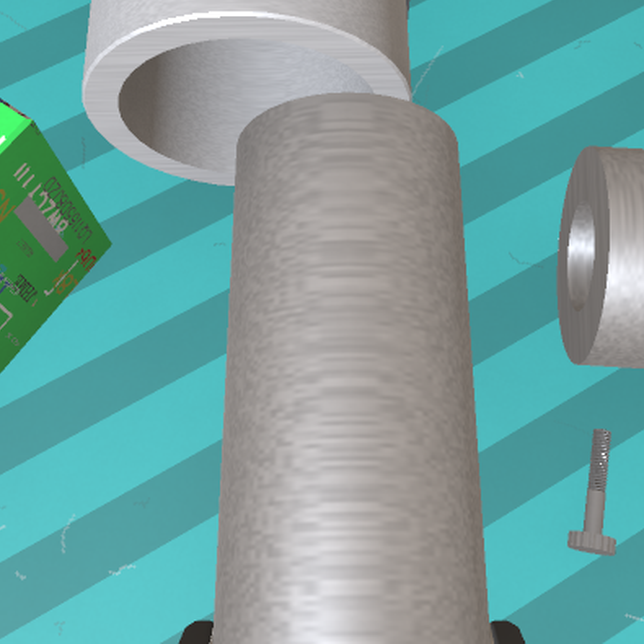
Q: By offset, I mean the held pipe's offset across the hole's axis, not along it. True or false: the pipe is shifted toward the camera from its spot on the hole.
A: False
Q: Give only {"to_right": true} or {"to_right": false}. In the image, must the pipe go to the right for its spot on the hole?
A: {"to_right": false}
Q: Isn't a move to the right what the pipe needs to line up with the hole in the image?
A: No
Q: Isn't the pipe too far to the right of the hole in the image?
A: Yes
